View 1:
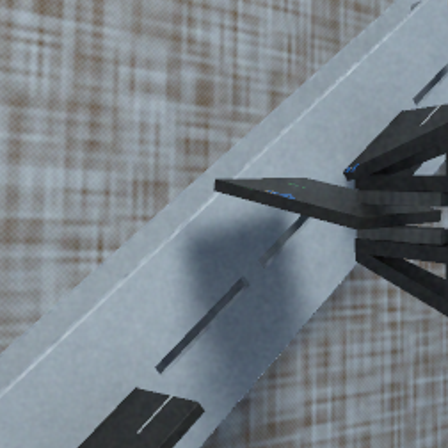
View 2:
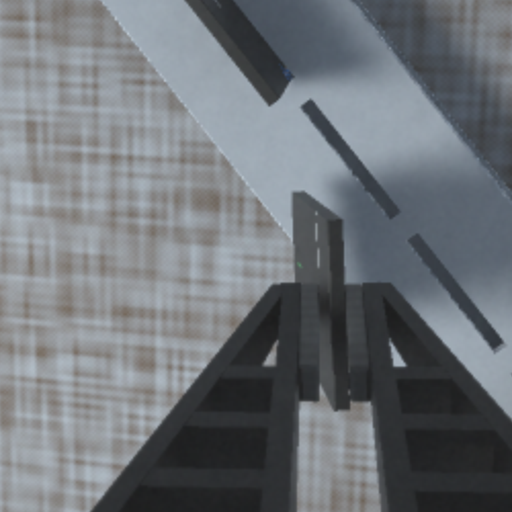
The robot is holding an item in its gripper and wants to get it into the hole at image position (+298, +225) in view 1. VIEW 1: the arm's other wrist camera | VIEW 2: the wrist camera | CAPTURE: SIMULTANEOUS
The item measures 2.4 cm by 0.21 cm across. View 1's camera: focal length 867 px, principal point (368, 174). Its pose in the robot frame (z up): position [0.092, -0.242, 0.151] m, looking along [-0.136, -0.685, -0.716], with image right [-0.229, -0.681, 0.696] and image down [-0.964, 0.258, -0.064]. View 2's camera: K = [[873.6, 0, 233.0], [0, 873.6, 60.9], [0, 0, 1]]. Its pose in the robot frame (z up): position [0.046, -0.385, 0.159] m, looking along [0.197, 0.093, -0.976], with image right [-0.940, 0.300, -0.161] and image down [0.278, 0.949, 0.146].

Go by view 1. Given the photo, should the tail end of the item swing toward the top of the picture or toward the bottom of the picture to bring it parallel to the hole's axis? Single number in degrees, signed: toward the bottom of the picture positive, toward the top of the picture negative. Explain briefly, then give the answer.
Leading end at (261, 183)
30 mm back along its center line: (393, 217)
If it were straight, that would be at (375, 173)
The difference has a component of 45.1 px toward the bottom of the picture
At about 6.17 px/mm, that's 45.1 / 6.17 = 7.3 mm
Its tail end leans asin(7.3 / 30) = 14° that way, so its leading end points toward the top of the picture
So: -14

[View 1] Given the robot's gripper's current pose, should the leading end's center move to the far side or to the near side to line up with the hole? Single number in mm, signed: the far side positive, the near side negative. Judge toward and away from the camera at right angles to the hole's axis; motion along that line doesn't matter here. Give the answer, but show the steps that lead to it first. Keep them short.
View 1: leading end at (261, 183), hole at (298, 225)
View 2: leading end at (300, 265), hole at (350, 159)
Let g be the gap along the axis, d the offset away from view 1's camera, and s the offset downward in view 1
s ≈ -8.6 mm
In view 1 it looks -6.7 mm out along the axis: 0.64 g + 0.77 d + 0.03 s = -6.7
In view 2 it looks 18.0 mm out along the axis: 0.26 g - 0.95 d - 0.16 s = 18.0
Solving: g = 8.3 mm, d = -15.2 mm
So: 15.2

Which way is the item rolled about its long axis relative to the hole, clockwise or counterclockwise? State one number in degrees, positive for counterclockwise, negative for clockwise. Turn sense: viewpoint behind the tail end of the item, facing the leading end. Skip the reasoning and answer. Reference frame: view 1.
-36

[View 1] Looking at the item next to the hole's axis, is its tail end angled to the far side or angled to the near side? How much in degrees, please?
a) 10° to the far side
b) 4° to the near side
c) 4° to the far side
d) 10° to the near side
a
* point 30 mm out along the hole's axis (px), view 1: (406, 222)
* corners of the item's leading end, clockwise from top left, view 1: (214, 178), (303, 177), (302, 187), (212, 190)
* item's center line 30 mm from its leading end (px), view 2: (335, 311)
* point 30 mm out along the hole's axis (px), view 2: (343, 216)
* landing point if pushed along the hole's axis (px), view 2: (304, 246)
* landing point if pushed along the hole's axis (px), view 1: (234, 186)
